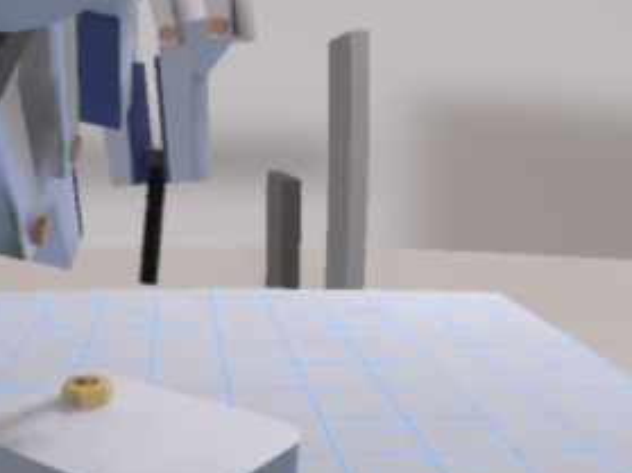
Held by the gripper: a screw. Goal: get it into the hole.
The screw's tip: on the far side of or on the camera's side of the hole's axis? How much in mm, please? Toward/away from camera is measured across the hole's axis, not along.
far side, 25.4 mm
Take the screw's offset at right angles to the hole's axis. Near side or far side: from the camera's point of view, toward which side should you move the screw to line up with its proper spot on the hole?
Near side
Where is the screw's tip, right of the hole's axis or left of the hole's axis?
right
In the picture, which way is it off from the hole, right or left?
right
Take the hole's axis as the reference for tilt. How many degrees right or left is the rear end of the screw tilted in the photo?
6° right.
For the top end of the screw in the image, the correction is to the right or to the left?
left
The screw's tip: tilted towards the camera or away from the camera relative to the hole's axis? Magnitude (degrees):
away, 3 deg
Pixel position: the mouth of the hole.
(86, 381)
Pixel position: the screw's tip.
(148, 282)
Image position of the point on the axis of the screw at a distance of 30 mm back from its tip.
(156, 180)
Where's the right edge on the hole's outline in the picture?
(99, 381)
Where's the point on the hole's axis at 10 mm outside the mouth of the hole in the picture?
(85, 345)
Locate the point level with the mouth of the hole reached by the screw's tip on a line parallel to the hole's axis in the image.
(149, 351)
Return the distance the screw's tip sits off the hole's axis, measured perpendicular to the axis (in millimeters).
31.1 mm
